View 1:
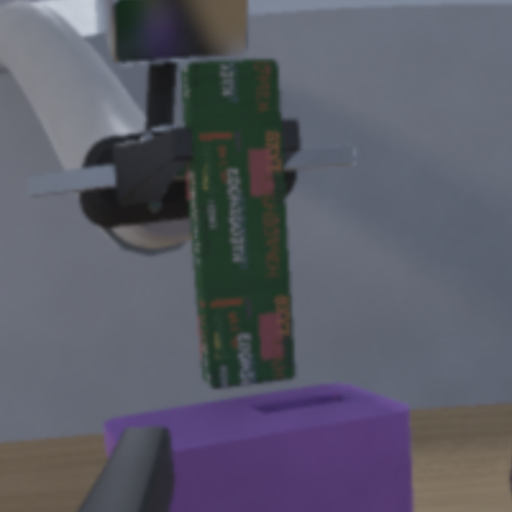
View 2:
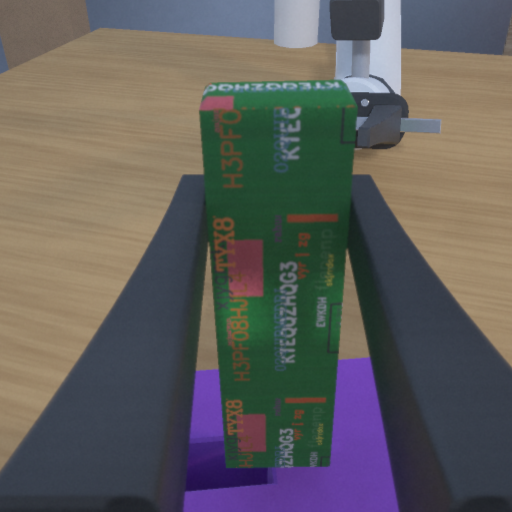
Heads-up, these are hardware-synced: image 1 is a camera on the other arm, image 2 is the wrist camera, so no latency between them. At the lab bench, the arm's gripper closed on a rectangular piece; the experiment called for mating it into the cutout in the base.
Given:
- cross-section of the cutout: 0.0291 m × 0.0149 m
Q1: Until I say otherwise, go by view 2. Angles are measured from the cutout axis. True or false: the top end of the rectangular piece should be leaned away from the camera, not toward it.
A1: False
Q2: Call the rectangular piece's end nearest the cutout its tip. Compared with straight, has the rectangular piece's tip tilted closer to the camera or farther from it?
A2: Closer to the camera.
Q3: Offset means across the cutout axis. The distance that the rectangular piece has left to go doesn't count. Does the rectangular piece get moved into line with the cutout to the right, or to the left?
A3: left
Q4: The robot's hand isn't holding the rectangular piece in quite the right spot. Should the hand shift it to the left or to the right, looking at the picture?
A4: It should shift it to the left.
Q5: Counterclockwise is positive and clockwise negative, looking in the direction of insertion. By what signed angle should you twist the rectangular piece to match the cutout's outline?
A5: +5°
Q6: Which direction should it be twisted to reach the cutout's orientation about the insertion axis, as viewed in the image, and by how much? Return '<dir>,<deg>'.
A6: counterclockwise,5
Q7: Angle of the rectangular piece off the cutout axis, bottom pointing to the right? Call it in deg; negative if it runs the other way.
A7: 1
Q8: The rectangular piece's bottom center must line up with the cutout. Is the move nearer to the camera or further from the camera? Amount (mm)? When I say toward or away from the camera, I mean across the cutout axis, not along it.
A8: Further, 2.2 mm
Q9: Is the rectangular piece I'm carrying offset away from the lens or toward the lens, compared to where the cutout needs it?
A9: It's offset toward the lens.
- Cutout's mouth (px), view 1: (300,402)
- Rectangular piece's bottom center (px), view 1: (248,381)
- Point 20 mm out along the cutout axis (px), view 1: (295,341)
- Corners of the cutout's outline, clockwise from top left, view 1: (250,404), (331,392), (349,399), (266,412)
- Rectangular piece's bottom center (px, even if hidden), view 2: (277,447)
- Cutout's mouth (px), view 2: (221,461)
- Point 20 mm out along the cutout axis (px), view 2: (217,417)
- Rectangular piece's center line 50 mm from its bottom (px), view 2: (276,308)
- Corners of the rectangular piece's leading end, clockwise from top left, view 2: (232,431), (320,430), (324,465), (230,466)
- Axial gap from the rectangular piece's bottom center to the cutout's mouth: 8.9 mm
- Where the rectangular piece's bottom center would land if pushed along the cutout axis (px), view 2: (276,466)
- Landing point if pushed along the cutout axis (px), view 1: (251,407)
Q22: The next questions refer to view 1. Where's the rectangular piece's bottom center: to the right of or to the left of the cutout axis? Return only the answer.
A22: Left
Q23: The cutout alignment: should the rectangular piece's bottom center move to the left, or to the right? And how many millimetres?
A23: Right, 16.0 mm
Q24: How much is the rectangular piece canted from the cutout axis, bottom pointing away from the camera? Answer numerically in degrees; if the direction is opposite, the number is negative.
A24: 2
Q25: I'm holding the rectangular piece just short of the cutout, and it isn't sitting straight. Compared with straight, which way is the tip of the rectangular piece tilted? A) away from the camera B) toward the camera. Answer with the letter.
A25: A
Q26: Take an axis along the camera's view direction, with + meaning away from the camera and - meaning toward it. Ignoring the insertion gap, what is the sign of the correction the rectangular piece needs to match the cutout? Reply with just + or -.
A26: +
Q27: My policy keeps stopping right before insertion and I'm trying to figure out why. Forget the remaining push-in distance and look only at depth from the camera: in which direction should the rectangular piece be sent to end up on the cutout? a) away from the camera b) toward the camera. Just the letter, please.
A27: a
